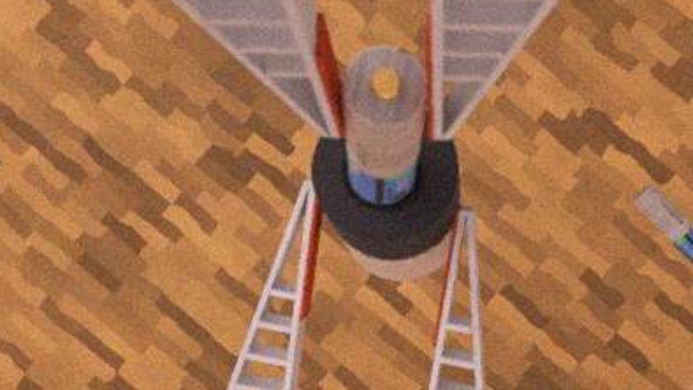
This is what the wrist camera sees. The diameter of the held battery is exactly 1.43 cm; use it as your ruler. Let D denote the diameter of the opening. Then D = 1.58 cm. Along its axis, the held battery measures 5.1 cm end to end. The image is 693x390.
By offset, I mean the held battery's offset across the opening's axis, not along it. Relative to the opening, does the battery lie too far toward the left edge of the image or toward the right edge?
It lies too far toward the left edge.
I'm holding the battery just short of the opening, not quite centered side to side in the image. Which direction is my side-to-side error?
Leftward.
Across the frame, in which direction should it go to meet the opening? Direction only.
right
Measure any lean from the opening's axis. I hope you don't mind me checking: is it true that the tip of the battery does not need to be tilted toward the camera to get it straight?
No
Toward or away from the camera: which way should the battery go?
Away from the camera
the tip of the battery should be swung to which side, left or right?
right
